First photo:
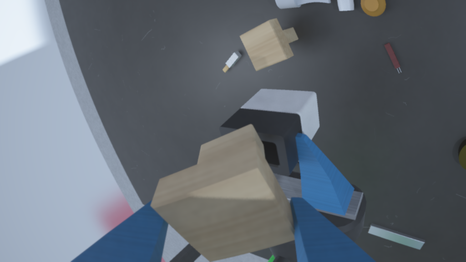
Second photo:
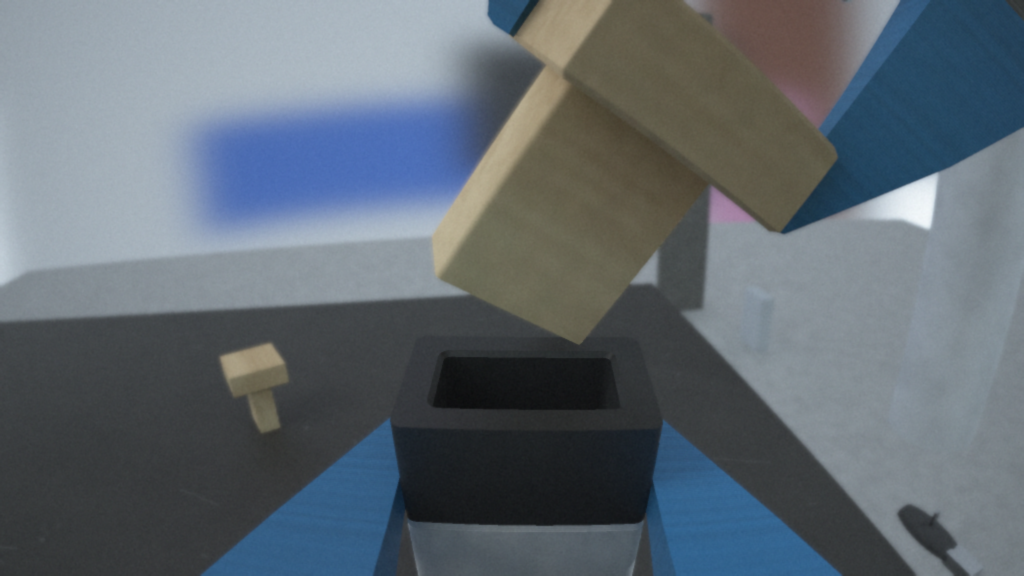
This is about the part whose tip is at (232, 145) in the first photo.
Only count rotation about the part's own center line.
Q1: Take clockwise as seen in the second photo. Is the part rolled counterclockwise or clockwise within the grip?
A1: Counterclockwise
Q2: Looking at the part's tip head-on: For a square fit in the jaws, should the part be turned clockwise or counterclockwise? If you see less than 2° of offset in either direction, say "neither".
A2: Counterclockwise
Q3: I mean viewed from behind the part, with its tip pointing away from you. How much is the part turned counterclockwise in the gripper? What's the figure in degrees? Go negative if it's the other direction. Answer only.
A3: 29
